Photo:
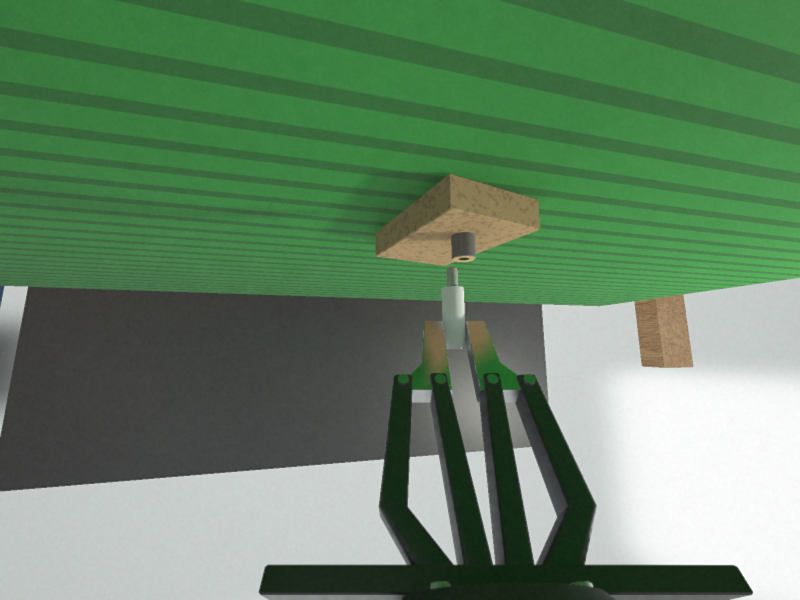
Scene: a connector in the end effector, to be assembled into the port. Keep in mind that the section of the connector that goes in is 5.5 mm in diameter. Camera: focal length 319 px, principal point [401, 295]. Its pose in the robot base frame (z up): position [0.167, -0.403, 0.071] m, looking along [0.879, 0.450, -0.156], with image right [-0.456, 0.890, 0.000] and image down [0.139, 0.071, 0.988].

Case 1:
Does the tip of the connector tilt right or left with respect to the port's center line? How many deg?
left, 0.6°

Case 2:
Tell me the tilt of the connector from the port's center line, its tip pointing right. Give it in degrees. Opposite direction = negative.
-0.6

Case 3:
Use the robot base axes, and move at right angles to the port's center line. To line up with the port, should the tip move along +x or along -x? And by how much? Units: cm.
-x, 0.69 cm

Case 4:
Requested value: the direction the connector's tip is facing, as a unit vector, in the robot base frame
[0.01, 0.00, -1.00]

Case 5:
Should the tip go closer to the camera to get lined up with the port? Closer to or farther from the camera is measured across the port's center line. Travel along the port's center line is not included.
yes

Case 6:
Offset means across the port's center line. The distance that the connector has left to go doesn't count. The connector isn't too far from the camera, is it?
Yes, it is.

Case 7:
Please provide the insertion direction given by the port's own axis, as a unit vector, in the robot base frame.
[0.00, 0.00, -1.00]

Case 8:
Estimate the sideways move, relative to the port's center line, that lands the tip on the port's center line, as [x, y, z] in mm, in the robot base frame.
[-6.9, 2.5, 0.0]
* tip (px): [451, 267]
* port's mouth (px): [463, 259]
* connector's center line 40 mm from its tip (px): [454, 345]
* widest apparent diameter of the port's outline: 12 px
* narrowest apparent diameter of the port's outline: 3 px
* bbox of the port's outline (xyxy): [458, 257, 469, 260]
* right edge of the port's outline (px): [469, 258]
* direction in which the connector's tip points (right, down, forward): [-0.01, -0.99, 0.16]
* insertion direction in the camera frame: [0.00, -0.99, 0.16]

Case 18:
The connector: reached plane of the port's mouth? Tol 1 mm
no
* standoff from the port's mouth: 0.30 cm
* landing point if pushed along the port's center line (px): [451, 261]
